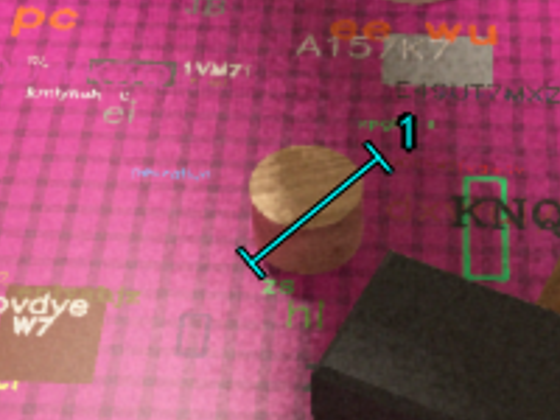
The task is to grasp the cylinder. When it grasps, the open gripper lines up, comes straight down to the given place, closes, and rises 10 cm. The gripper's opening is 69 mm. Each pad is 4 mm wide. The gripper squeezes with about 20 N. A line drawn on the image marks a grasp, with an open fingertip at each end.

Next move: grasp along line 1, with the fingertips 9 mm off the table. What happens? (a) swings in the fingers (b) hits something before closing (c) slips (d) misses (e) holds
e
